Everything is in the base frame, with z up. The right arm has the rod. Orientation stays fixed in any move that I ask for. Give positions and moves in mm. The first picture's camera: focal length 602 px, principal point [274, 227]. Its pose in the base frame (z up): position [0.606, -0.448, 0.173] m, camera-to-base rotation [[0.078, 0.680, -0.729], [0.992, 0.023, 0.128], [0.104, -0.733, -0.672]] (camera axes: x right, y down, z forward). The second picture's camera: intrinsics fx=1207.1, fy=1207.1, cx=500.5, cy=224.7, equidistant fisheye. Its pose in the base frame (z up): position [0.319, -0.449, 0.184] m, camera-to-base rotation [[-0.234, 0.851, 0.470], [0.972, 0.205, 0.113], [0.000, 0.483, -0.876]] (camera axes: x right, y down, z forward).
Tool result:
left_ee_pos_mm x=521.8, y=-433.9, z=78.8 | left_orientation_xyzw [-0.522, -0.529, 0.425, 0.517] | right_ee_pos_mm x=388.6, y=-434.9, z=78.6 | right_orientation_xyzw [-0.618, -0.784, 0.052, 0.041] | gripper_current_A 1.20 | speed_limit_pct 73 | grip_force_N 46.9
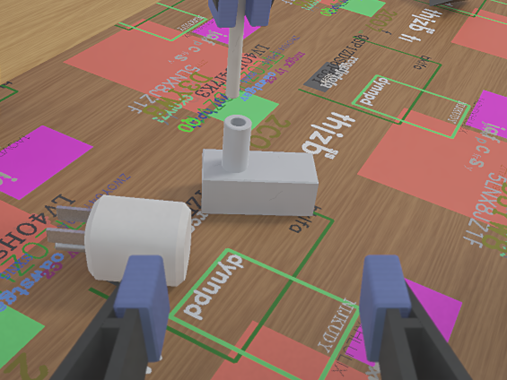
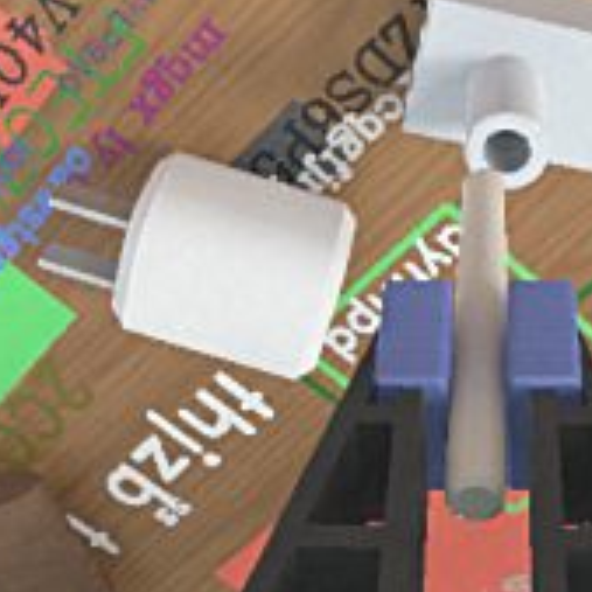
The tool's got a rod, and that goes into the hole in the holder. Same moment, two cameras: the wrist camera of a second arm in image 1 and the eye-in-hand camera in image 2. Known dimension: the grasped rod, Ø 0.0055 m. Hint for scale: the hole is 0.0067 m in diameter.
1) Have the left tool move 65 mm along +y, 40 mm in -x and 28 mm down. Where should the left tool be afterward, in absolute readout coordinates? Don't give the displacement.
x=481.8, y=-368.9, z=50.8

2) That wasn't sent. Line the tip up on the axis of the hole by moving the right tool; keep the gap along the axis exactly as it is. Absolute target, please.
x=388.9, y=-431.8, z=78.6

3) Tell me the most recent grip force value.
46.9 N
